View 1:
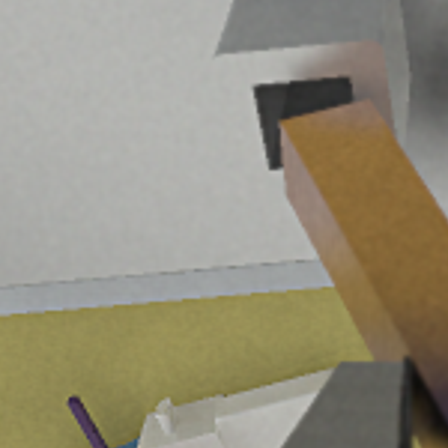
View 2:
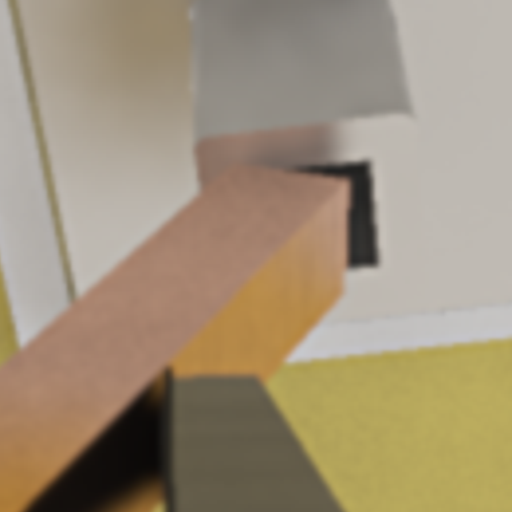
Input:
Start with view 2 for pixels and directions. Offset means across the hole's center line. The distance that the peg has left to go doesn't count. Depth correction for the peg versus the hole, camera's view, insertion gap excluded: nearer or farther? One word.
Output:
farther
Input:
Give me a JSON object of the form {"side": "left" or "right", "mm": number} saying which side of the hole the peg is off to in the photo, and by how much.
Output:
{"side": "left", "mm": 2}
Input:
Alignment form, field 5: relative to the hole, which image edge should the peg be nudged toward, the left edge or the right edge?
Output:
Right edge
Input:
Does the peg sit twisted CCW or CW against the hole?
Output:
It sits twisted 5° CW.
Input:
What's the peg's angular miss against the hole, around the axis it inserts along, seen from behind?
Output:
5 degrees clockwise
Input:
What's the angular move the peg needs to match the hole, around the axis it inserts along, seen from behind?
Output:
5 degrees counterclockwise
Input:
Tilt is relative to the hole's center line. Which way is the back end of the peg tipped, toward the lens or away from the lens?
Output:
Toward the lens
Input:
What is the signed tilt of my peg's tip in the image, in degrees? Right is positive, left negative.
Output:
23°
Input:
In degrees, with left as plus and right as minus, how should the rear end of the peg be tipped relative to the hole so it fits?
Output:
-23°
